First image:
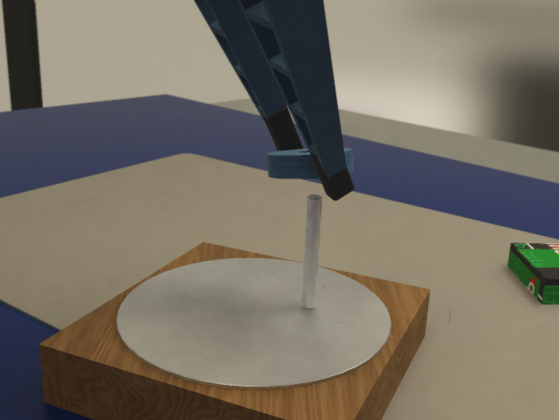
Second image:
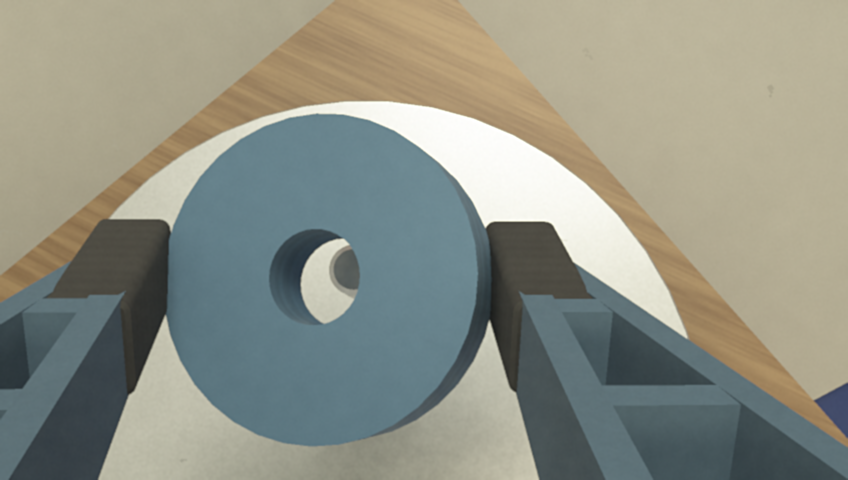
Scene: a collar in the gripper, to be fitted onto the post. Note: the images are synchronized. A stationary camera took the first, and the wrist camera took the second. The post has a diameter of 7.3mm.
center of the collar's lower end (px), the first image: [310, 173]
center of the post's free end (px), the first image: [314, 196]
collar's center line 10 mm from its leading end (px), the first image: [309, 152]
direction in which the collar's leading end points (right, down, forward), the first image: [0.06, 0.99, 0.15]
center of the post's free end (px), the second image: [353, 269]
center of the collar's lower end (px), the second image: [342, 283]
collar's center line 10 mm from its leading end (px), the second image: [315, 277]
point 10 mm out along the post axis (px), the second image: [343, 261]
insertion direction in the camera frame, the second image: [0.06, 0.13, 0.99]
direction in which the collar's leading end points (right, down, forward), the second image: [0.25, 0.11, 0.96]
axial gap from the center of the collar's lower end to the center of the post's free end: 11.3 mm
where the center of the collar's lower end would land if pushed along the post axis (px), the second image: [354, 290]
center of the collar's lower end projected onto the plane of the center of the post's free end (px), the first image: [309, 196]
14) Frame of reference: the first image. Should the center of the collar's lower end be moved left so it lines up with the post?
no
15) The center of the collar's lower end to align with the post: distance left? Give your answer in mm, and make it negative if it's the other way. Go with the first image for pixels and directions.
-2.5
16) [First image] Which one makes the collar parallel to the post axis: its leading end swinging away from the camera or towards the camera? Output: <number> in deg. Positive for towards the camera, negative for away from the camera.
-9.4
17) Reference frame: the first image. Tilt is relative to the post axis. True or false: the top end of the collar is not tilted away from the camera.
False
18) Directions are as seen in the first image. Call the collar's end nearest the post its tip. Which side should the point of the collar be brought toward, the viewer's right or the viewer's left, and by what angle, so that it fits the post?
The viewer's left, 5.9°
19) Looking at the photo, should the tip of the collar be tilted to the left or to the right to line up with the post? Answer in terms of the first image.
To the left.
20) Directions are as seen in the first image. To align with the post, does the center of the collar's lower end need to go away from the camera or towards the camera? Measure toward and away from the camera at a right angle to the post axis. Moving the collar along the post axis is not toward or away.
away
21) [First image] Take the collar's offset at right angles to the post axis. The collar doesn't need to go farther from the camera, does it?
Yes, it does.
